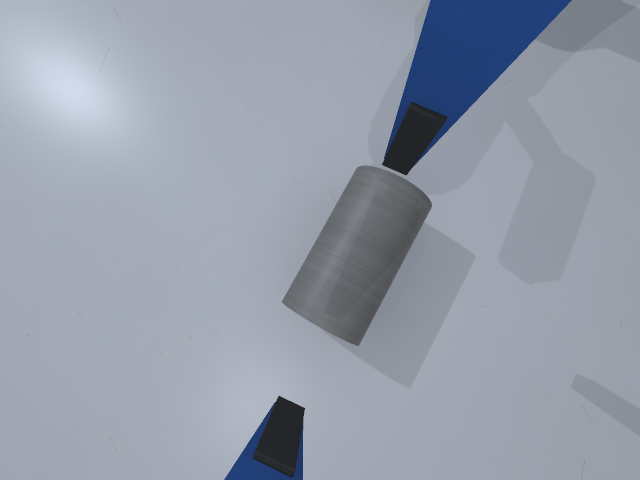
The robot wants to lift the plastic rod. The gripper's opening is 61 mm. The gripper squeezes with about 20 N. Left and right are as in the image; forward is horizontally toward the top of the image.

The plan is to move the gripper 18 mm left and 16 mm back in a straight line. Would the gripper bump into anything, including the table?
No.
